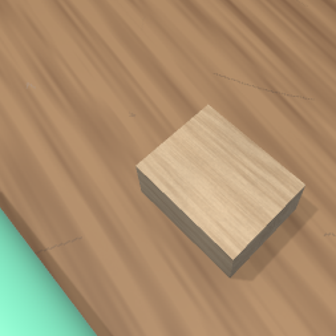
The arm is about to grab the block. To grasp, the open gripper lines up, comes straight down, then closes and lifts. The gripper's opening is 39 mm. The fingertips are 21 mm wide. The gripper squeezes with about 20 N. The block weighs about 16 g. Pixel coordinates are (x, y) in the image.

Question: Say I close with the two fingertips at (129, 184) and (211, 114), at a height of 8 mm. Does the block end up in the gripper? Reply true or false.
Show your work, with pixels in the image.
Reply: Way in: clear.
The fingers overlap it by 12 mm from their tips.
Width at the pads: 32 mm
Once gripped, the pads press on it head-on.
Weight: about 16 g
Center of mass: (218, 188), 18 mm horizontally from the middle of where it's gripped
The pads can hold that.
Answer: true
